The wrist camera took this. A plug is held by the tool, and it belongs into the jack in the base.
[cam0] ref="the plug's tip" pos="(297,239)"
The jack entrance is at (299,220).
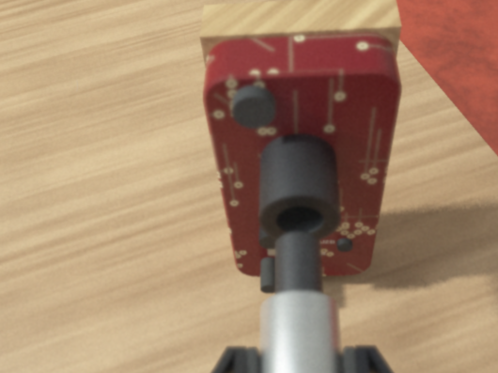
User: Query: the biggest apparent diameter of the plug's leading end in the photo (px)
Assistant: 31 px
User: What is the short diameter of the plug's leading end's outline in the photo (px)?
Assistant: 17 px
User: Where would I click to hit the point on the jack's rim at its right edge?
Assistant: (324,219)
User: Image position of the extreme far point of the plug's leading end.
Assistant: (298,247)
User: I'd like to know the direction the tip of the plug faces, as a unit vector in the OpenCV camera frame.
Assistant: [0.02, -0.83, 0.56]
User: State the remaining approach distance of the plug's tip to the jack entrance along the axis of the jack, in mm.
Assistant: 3.8 mm
